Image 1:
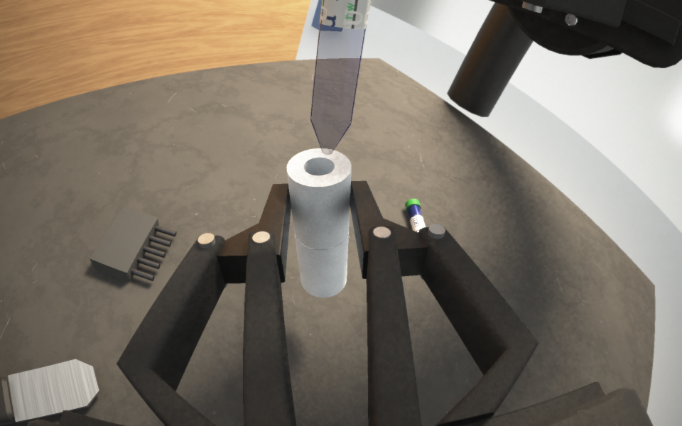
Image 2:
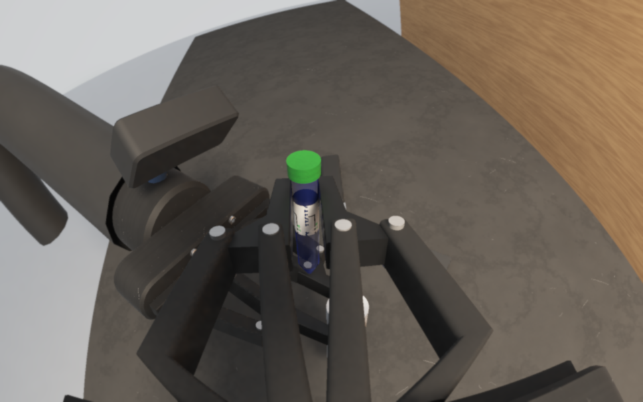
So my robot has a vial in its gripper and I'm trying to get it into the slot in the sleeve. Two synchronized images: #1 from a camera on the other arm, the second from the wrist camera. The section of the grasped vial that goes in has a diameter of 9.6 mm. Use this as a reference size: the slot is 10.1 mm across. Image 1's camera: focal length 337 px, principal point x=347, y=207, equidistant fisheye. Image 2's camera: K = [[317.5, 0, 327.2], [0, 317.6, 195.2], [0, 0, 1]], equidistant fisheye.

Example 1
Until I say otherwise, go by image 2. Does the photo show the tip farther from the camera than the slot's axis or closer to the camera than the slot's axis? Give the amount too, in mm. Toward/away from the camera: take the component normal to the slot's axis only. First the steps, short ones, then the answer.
Image 2: tip at x=309, y=271, slot at x=347, y=306
Image 1: tip at x=327, y=152, slot at x=319, y=166
Let g be the gap along the axis, d the offset away from image 2's camera, and s the offset to the right in image 2
s ≈ -18.4 mm
In image 2 it looks 15.1 mm out along the axis: 0.6 g + 0.8 d + 0.08 s = 15.1
In image 1 it looks 3.3 mm out along the axis: 0.81 g - 0.27 d + 0.53 s = 3.3
Solving: g = 18.4 mm, d = 6.9 mm
=> 6.9 mm farther
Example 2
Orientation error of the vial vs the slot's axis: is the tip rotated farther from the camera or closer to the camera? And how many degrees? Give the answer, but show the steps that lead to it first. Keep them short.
If it were straight, the vial would be seen about 43° from end-on
It's seen about 35° from end-on
Its tail end leans 43 - 35 = 8° closer to the camera, so its tip points farther from the camera
=> 8 degrees farther
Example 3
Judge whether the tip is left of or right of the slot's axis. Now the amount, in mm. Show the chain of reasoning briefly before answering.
Tip at x=309, y=271, slot at x=347, y=306
Gap along the axis ≈ 18.4 mm
Pushed straight in, it lands at x=311, y=295
Its miss has a component of 36.5 px left
Scale that way ≈ 1.98 px/mm
Offset = 36.5 / 1.98 = 18.4 mm
=> 18.4 mm left
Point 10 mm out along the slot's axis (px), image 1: x=318, y=140
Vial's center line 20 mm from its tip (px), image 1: x=336, y=74
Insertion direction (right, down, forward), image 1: [-0.03, 0.73, 0.69]
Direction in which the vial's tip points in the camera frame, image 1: [-0.13, 0.78, 0.62]
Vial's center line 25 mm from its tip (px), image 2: x=307, y=237
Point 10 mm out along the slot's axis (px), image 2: x=348, y=293
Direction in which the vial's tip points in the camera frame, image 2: [-0.01, 0.75, 0.66]
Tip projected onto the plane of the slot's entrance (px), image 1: x=327, y=207
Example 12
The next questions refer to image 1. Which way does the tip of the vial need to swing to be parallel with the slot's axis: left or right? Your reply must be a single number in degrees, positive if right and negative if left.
6
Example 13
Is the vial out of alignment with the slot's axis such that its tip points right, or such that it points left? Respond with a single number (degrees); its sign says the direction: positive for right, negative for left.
-6
